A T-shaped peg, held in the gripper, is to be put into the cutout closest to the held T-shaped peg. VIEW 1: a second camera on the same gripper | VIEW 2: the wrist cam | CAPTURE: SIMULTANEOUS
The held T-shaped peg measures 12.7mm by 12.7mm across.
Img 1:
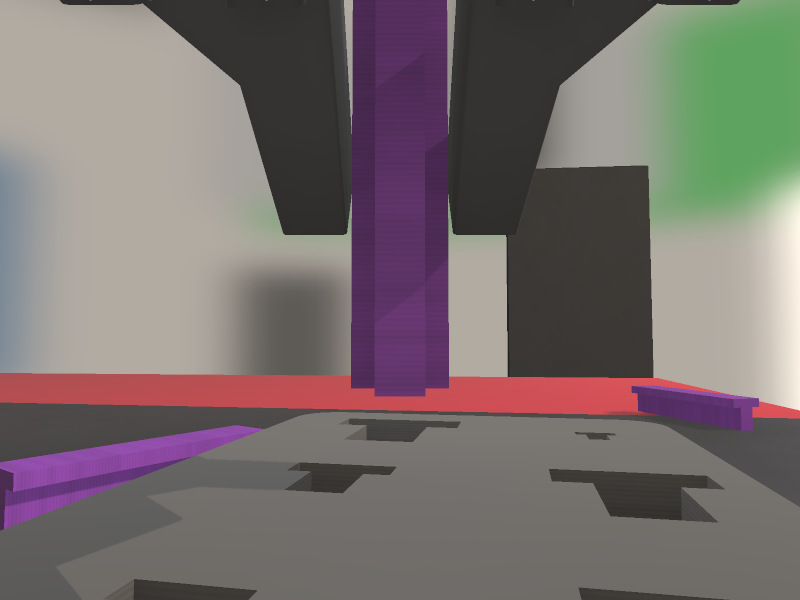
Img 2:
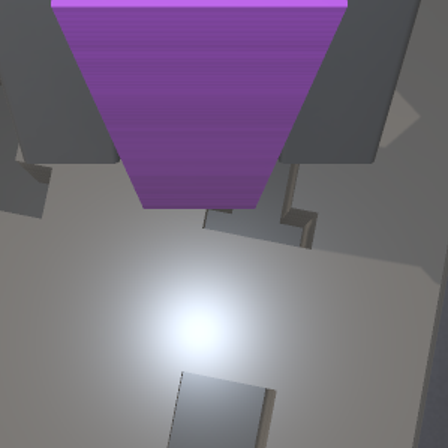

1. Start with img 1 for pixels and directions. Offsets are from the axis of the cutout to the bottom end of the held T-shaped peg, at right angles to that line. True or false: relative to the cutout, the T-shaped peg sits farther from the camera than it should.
False
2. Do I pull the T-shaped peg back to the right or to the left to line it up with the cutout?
left
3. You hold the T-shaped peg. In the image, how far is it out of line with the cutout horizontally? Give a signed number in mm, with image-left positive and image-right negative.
-8.5 mm
